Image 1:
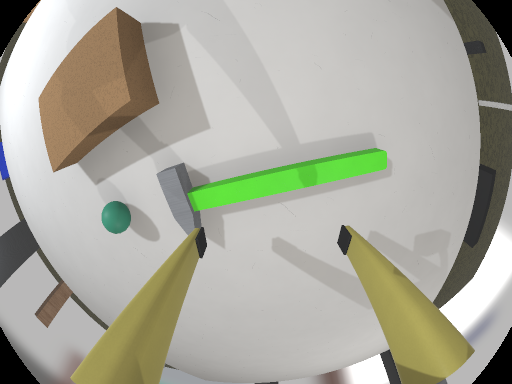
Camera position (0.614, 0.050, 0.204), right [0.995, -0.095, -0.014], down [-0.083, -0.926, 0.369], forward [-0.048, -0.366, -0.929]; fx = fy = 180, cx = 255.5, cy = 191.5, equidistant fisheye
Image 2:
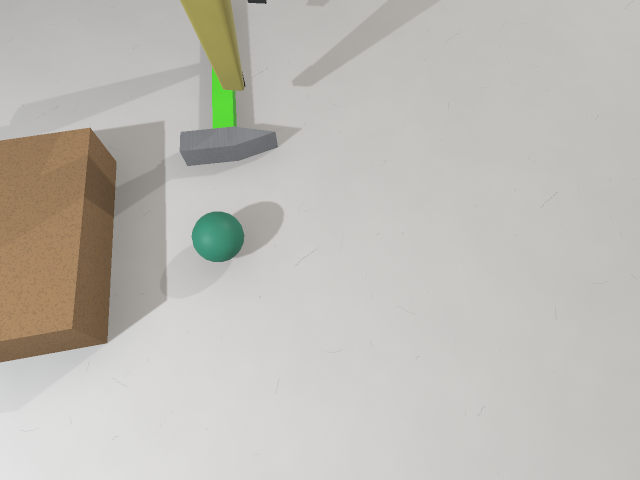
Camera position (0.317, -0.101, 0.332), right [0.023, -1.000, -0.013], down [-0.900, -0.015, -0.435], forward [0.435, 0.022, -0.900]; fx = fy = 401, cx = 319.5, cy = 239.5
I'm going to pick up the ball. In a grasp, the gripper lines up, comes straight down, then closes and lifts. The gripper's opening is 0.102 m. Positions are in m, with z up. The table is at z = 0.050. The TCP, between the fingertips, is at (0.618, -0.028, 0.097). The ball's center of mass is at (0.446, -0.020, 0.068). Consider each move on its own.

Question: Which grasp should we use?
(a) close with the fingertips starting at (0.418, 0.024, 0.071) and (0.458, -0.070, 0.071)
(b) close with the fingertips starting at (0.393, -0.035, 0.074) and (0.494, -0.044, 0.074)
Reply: (a)

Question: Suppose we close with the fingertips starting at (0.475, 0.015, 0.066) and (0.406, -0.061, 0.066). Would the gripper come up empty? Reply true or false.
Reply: false

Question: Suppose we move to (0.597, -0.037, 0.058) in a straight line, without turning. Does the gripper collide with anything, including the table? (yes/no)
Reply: yes
